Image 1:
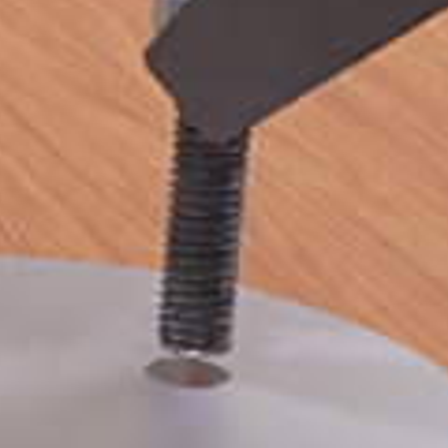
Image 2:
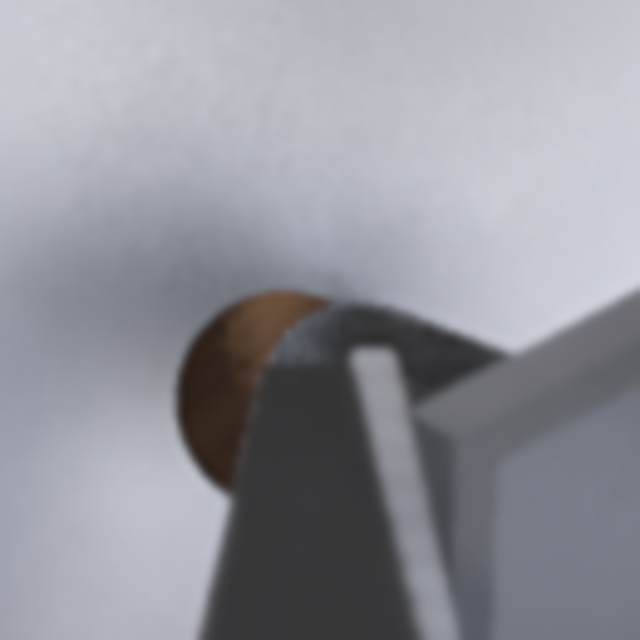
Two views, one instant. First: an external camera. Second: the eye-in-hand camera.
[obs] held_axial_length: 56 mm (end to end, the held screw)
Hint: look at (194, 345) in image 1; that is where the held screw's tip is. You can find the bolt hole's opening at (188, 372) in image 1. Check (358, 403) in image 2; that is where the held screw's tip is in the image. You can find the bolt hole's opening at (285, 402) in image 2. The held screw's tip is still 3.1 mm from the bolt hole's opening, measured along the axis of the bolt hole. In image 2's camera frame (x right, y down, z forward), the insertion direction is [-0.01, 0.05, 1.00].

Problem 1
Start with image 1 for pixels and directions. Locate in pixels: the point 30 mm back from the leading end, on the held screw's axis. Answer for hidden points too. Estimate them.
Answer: (210, 153)
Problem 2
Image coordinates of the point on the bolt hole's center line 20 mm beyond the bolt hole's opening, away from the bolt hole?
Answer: (200, 245)
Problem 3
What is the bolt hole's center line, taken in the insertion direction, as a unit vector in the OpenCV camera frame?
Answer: [-0.09, 0.96, 0.25]
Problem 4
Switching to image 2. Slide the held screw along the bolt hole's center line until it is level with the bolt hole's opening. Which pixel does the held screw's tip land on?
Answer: (346, 395)
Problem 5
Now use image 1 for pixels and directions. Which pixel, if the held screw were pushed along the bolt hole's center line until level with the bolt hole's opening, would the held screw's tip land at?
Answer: (192, 365)
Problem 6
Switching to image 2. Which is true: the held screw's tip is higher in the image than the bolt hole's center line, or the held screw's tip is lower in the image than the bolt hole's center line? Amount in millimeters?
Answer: higher, 0.4 mm
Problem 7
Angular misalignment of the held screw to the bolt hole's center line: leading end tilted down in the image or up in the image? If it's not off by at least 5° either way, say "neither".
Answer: neither
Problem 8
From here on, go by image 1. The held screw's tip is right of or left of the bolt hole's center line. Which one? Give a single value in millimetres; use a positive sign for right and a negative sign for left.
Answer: 0.5
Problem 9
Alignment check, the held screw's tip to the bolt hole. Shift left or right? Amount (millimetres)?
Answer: left, 0.5 mm
